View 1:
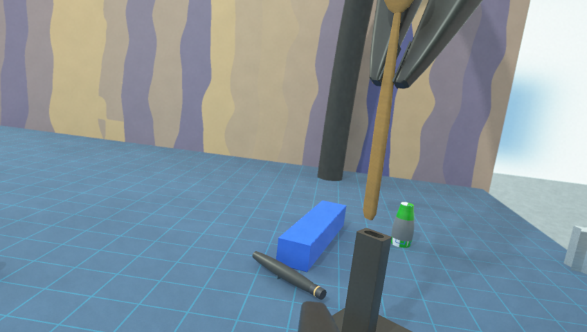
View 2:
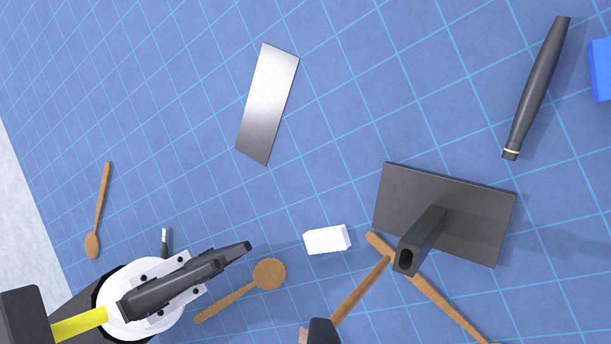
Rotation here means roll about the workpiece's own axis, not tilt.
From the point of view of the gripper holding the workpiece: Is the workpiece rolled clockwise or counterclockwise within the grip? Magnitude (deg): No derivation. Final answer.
Clockwise, 16°
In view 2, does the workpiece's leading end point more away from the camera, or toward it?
Away
